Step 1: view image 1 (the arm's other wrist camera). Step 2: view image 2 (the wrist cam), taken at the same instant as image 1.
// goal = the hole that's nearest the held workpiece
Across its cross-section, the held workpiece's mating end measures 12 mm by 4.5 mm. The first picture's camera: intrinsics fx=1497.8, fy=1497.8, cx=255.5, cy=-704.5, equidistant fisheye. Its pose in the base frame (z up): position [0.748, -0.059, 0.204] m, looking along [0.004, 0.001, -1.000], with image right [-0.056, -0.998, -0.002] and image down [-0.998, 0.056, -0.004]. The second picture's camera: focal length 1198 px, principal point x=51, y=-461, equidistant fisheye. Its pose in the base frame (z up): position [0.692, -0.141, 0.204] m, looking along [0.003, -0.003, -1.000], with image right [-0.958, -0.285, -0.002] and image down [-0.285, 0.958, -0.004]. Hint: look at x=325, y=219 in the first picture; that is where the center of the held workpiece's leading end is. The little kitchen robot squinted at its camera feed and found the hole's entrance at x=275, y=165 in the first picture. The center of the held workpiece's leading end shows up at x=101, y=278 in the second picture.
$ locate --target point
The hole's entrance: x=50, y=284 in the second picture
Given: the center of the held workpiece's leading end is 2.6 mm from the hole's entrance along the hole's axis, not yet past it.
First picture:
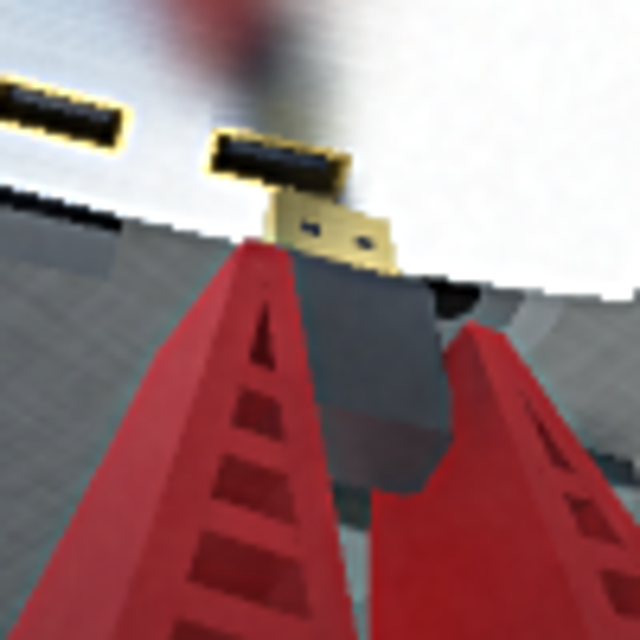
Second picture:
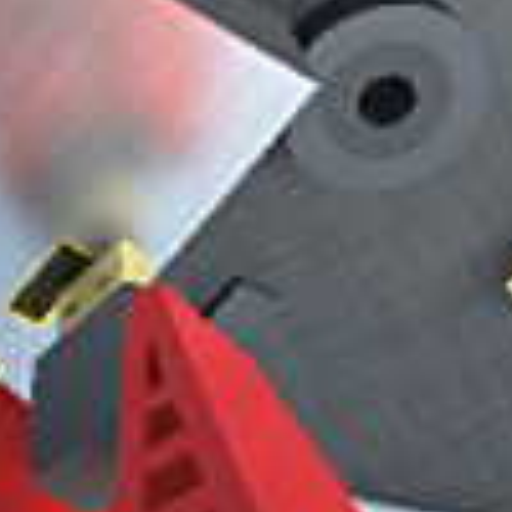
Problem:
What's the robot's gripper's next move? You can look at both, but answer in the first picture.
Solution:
Turn the held workpiece 6° counterclockwise, as seen from its back end. Shift the held workpiece 4.4 mm left and 5.0 mm to the near side. Then push it straight in.
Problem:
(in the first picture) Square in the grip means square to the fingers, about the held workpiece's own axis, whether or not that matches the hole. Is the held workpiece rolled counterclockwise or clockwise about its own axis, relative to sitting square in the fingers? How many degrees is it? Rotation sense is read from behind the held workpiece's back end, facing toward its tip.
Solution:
Counterclockwise, 9°
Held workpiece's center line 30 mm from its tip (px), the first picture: x=339, y=425
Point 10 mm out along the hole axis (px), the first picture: x=276, y=223
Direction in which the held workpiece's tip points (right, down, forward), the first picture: [0.00, 0.00, 1.00]
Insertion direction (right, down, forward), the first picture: [0.00, 0.00, 1.00]
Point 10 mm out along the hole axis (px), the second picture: x=50, y=332
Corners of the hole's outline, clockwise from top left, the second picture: x=63, y=242, x=95, y=260, x=37, y=324, x=5, y=307
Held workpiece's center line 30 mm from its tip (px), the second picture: x=112, y=442
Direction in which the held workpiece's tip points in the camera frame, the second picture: [0.00, 0.00, 1.00]
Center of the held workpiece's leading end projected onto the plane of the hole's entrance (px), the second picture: x=101, y=266
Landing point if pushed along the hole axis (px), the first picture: x=324, y=204
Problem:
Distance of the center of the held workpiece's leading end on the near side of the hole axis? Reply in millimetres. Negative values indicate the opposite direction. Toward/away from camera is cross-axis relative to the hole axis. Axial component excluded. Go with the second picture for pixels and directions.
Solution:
2.5
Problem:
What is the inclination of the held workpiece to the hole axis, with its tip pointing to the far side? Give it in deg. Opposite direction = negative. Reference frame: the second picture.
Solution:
0
